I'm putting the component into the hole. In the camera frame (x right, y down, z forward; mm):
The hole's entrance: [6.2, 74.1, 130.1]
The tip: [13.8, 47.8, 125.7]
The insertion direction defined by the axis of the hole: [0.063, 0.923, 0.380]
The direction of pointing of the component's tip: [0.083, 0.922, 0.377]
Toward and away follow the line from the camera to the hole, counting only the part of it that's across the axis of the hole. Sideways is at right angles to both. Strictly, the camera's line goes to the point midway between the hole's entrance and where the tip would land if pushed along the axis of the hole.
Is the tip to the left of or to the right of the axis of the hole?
right
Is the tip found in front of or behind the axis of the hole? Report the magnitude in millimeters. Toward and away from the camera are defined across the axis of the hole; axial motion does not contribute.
6.2 mm behind
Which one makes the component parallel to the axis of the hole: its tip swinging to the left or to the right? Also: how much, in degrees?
1° left
